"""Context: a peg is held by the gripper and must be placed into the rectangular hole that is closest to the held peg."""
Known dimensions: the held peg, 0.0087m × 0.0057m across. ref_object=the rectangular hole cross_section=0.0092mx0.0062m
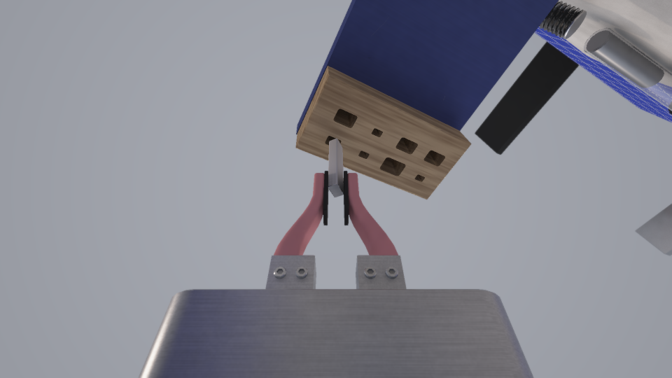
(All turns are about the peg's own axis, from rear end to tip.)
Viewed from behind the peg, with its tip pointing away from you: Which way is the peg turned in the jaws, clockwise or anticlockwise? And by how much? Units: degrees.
Anticlockwise, 25°
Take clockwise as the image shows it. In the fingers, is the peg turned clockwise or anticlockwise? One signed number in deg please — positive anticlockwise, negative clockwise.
+25
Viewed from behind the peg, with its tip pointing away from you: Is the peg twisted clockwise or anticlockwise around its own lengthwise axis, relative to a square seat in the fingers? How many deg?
Anticlockwise, 25°
